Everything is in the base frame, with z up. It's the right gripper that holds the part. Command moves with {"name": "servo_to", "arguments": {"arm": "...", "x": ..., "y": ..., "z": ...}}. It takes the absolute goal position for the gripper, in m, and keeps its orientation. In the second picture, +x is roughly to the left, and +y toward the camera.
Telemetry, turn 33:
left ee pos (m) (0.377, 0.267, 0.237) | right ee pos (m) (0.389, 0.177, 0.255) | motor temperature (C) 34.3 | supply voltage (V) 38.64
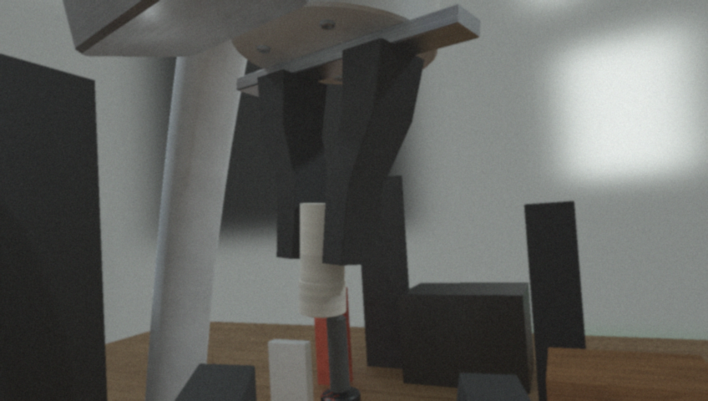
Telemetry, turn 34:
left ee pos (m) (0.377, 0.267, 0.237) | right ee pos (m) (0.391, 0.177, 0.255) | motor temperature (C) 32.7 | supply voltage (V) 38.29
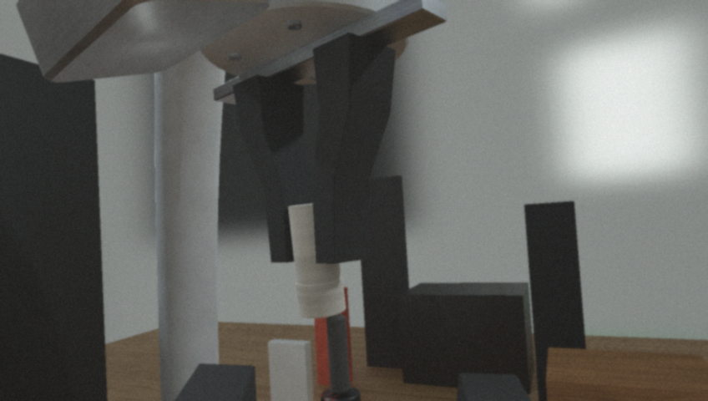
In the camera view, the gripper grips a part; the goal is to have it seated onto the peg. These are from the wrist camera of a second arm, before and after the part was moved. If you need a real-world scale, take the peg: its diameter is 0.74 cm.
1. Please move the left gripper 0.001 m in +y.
{"name": "servo_to", "arguments": {"arm": "left", "x": 0.377, "y": 0.268, "z": 0.237}}

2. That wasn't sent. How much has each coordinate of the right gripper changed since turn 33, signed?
(0.002, 0.000, 0.000)
